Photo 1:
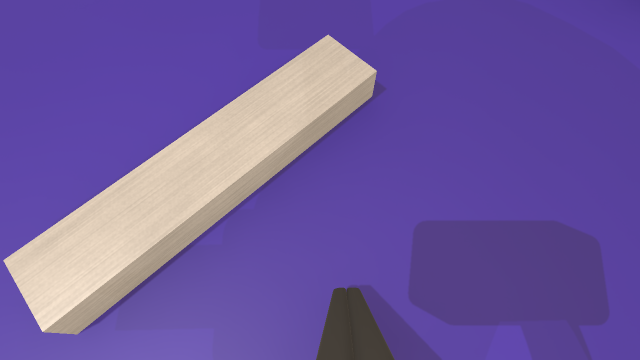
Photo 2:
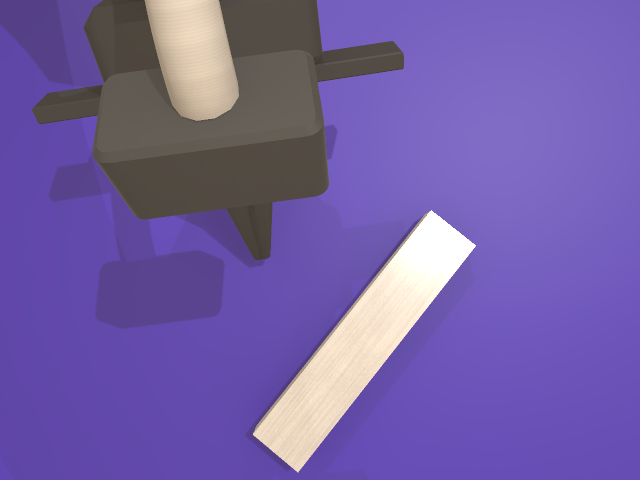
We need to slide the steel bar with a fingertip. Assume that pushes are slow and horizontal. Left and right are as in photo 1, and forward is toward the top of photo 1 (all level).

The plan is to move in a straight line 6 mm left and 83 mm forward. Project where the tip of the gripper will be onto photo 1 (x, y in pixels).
(321, 66)

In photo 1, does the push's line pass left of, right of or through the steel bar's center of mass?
Right of it

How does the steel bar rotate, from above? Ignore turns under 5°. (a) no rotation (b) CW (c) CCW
c

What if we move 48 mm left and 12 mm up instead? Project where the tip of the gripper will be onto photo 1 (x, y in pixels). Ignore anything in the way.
(151, 289)
